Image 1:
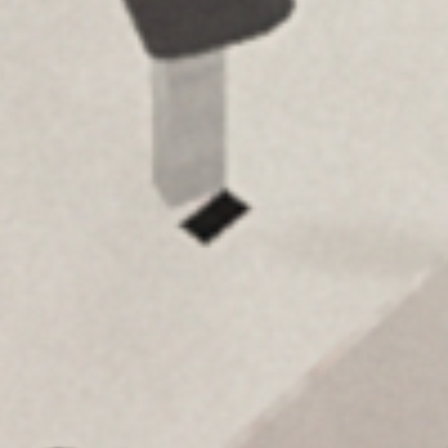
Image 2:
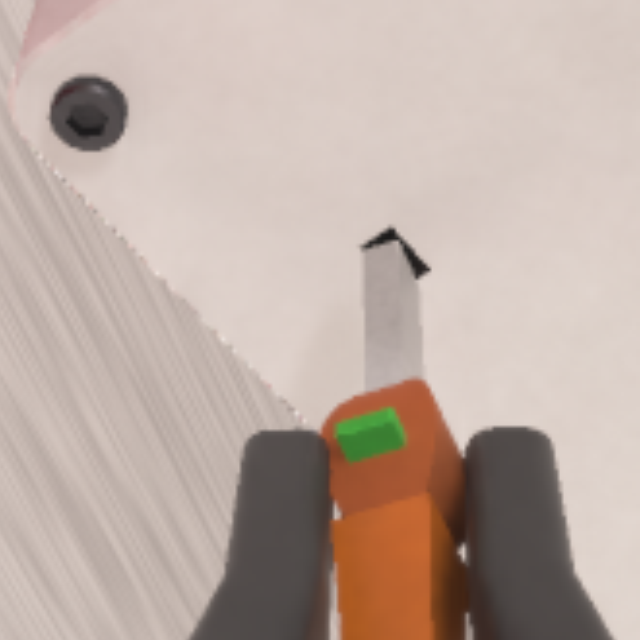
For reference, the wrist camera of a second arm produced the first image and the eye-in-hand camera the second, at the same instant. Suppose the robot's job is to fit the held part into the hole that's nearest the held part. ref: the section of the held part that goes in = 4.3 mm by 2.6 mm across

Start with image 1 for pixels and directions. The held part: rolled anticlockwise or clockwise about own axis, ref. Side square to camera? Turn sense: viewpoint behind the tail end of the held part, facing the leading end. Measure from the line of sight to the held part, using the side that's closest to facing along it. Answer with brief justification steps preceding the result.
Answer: Across its leading end, its midline runs from [161, 198] to [217, 177]
Square to the camera, that would run from [158, 188] to [220, 187]
So it's rolled about 25° anticlockwise
Final answer: Anticlockwise
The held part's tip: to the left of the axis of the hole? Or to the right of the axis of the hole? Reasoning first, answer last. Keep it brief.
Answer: Leading end at [189, 187], hole at [215, 216]
Gap along the axis ≈ 3.6 mm
Pushed straight in, it lands at [193, 223]
Its miss has a component of 22.5 px to the left
Scale that way ≈ 14.18 px/mm
Offset = 22.5 / 14.18 = 1.6 mm
Final answer: Left
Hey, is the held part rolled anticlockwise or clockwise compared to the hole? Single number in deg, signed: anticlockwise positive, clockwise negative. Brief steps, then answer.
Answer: Across its leading end, its midline runs from [161, 198] to [217, 177]
Matched to the hole, that would run from [166, 204] to [211, 171]
So it's rolled about 17° clockwise
Final answer: -17
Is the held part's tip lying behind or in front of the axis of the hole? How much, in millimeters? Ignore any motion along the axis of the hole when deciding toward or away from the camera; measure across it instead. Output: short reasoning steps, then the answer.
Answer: Image 1: leading end at [189, 187], hole at [215, 216]
Image 2: leading end at [391, 267], hole at [395, 259]
Let g be the gap along the axis, d the offset away from image 1's camera, and s the offset to the right in image 1
s ≈ -1.6 mm
In image 1 it looks 2.2 mm out along the axis: 0.66 g + 0.75 d + 0.01 s = 2.2
In image 2 it looks -0.3 mm across the axis (right is positive): 1.0 d - 0.02 s = -0.3
Solving: g = 3.7 mm, d = -0.3 mm
Final answer: 0.3 mm in front
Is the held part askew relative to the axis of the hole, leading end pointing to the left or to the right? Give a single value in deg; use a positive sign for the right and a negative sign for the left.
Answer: -4
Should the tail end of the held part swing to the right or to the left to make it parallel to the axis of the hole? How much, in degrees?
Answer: 4 degrees left
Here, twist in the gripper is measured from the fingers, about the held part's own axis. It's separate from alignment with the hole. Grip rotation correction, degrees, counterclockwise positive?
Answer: -20°
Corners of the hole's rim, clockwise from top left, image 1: [177, 225], [224, 187], [253, 208], [205, 247]
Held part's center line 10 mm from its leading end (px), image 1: [188, 82]
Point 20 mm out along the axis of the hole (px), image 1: [192, 9]
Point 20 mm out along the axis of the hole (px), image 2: [396, 428]
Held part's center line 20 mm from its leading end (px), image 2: [397, 462]
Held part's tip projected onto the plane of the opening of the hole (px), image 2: [391, 239]
